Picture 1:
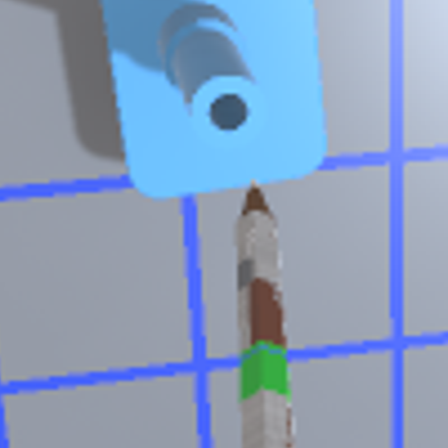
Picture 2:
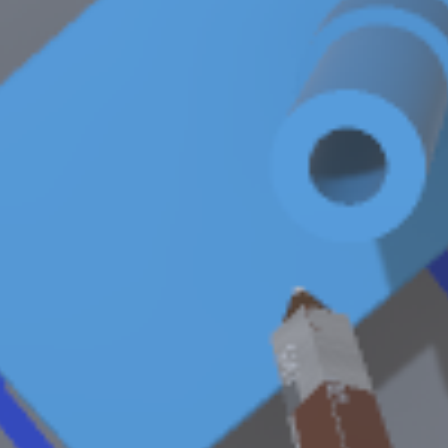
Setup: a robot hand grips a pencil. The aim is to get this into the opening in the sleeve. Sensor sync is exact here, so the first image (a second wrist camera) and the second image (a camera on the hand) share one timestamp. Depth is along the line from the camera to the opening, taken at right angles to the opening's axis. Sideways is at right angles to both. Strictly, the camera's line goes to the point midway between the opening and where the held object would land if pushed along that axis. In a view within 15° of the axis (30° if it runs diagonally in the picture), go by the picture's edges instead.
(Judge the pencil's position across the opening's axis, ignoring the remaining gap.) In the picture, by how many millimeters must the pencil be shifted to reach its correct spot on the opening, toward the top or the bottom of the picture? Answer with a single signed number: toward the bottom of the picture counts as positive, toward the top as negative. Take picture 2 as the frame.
-1.4 mm

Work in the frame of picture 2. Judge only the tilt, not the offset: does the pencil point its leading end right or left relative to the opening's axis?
left
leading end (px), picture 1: (254,179)
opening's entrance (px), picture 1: (228,112)
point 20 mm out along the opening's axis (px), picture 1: (242,145)
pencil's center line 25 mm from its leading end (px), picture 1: (258,260)
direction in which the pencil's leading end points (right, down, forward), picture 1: [-0.04, -0.50, 0.87]
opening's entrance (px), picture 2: (347,166)
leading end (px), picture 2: (298,290)
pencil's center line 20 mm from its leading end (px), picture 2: (319,363)
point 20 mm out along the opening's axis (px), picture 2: (326,215)
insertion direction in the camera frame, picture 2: [0.04, -0.13, 0.99]
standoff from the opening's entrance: 40.8 mm
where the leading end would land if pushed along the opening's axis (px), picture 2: (345,180)
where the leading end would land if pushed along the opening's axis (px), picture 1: (223,108)

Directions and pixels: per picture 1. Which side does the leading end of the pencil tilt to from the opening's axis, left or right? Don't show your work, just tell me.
right

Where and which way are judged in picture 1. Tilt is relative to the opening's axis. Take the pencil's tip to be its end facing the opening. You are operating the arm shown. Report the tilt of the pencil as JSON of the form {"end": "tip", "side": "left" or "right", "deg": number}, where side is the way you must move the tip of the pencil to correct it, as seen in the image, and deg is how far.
{"end": "tip", "side": "left", "deg": 9}

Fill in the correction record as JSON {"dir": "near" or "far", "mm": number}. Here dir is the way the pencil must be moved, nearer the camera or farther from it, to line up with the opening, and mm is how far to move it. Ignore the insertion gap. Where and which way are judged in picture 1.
{"dir": "far", "mm": 1.2}

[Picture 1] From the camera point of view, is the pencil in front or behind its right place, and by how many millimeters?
In front, 1.2 mm
